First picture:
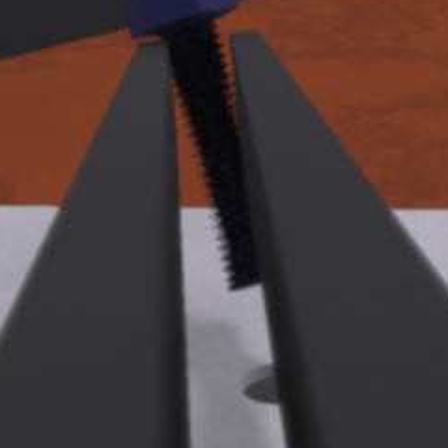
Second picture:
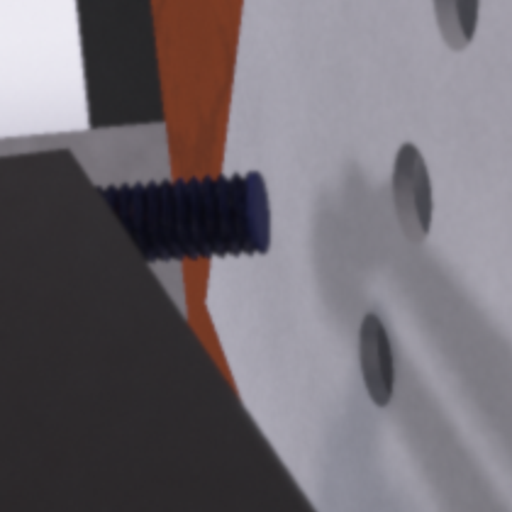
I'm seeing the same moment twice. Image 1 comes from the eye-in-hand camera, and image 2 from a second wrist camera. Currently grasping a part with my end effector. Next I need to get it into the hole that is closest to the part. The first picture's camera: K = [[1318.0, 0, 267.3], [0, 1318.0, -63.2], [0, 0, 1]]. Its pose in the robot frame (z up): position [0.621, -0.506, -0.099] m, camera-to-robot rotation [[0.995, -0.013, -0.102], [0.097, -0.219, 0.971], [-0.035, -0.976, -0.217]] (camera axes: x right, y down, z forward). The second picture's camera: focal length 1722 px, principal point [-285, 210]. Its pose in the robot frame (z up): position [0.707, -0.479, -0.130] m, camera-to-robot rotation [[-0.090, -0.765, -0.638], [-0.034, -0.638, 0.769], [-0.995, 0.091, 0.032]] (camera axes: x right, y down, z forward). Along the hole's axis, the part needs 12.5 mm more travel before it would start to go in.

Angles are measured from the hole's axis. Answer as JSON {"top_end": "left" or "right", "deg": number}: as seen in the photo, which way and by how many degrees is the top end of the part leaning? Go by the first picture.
{"top_end": "left", "deg": 14}
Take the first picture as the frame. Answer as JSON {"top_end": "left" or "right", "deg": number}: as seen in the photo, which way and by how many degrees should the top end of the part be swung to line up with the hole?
{"top_end": "right", "deg": 14}
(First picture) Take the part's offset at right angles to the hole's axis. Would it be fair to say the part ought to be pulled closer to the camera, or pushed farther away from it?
pulled
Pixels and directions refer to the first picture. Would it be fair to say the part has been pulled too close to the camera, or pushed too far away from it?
pushed
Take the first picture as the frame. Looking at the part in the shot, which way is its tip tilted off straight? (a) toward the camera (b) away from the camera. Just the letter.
a
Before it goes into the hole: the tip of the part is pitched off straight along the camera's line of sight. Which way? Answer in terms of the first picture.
Toward the lens
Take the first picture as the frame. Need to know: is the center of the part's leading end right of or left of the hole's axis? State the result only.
left
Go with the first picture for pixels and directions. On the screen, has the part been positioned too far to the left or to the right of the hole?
It has been positioned too far to the left.
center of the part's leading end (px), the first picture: [258, 282]
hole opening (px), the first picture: [278, 383]
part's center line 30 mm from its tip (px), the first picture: [191, 44]
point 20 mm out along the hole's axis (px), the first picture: [272, 230]
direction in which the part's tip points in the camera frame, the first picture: [0.28, 0.95, -0.16]
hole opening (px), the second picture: [411, 193]
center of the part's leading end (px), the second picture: [262, 212]
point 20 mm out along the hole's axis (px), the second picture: [186, 214]
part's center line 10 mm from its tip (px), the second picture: [152, 221]
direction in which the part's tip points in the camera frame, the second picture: [0.88, -0.09, -0.47]
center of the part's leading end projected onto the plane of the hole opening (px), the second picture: [401, 199]
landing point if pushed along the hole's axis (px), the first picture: [262, 375]
